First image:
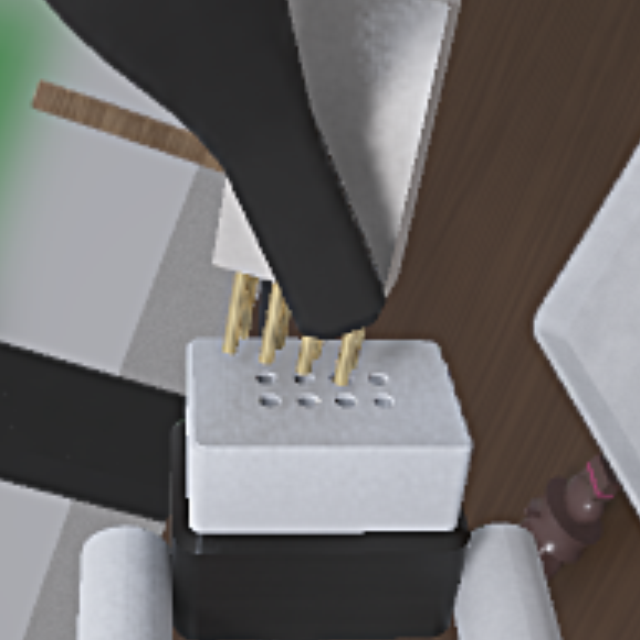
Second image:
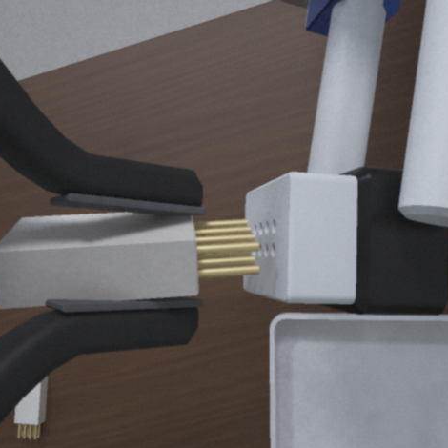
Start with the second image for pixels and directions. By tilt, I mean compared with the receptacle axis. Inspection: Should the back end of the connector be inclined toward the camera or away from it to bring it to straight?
The back end should be inclined 6° toward the camera.

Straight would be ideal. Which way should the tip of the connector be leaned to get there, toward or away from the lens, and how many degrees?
Away from the lens, 6°

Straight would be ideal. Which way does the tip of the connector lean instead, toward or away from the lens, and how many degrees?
Toward the lens, 6°

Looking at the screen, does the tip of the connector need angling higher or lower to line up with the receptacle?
Lower

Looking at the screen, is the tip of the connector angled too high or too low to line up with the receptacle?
Too high

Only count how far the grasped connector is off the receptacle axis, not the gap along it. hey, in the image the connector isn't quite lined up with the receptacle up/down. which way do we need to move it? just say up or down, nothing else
up

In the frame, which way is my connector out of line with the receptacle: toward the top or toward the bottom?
bottom

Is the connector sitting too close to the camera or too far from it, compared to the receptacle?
Too close

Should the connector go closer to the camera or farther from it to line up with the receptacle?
Farther

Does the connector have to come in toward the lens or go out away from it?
out
